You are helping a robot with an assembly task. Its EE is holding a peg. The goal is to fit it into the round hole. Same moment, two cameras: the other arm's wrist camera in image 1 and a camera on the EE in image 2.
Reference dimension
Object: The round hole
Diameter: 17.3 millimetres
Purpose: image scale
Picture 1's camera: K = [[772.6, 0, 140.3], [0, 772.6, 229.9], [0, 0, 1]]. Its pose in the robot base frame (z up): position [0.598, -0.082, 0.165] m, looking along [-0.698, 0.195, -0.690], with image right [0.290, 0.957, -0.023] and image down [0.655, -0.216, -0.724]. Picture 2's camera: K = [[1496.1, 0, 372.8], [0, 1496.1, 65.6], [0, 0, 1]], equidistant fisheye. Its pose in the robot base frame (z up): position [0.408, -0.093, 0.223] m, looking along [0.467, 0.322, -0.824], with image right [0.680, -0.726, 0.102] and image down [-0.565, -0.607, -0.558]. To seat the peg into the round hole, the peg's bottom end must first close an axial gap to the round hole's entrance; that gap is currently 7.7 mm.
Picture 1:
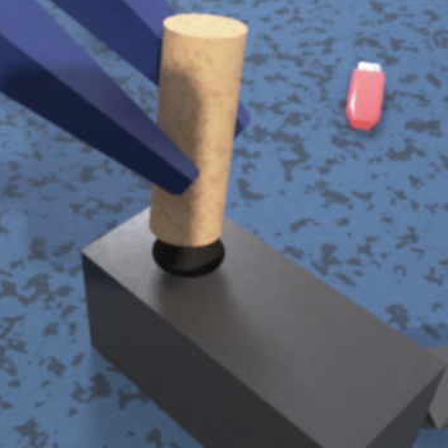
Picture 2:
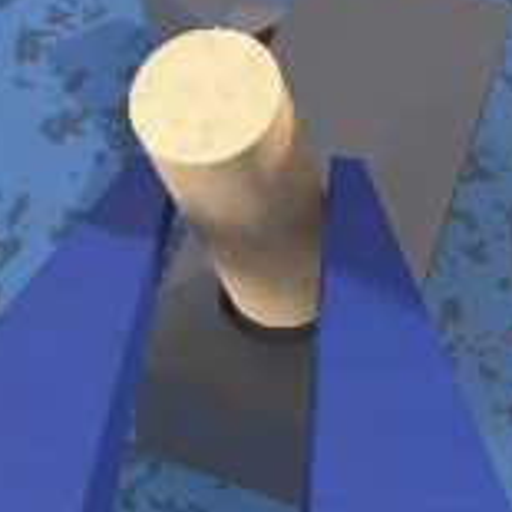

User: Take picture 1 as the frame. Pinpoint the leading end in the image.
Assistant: (185, 227)
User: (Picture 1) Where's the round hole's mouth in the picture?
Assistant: (188, 251)
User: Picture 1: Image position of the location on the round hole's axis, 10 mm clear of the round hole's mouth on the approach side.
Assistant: (189, 219)
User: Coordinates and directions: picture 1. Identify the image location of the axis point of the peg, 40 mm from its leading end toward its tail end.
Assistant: (202, 56)
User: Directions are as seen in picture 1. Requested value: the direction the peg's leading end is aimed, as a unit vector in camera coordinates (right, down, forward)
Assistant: [-0.06, 0.86, 0.50]
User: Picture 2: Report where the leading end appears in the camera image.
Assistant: (286, 269)
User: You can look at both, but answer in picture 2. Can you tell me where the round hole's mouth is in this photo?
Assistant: (280, 288)
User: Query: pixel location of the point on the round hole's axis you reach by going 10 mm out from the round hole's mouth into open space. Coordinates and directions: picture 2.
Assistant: (284, 256)
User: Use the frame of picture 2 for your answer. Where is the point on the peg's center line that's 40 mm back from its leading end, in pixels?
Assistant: (218, 123)
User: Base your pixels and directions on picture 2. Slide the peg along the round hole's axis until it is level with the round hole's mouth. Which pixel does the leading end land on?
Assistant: (283, 294)
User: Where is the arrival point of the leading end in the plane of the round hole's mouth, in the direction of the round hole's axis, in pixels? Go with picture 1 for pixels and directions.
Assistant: (184, 251)
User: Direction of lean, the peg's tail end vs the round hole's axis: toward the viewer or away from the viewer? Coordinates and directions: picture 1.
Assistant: Away
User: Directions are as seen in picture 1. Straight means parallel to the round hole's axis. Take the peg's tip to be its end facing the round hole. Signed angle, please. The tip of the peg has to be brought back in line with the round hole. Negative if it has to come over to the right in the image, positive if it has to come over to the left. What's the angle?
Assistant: -4°
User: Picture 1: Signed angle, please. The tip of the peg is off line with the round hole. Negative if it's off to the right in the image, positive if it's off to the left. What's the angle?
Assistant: 4°
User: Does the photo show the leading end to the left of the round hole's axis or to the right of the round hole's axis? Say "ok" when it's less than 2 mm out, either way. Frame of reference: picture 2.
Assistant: ok
